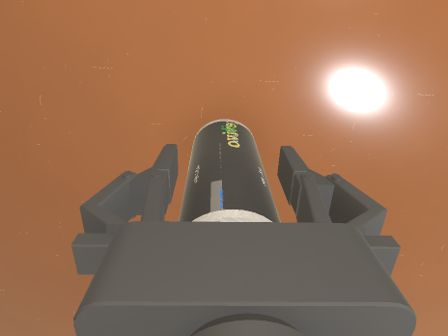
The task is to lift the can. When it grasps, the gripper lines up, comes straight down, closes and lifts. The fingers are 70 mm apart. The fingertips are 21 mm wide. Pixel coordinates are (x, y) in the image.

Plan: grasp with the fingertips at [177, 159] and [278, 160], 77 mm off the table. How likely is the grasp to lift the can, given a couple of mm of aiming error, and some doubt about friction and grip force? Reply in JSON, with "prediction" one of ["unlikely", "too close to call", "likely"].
{"prediction": "unlikely"}
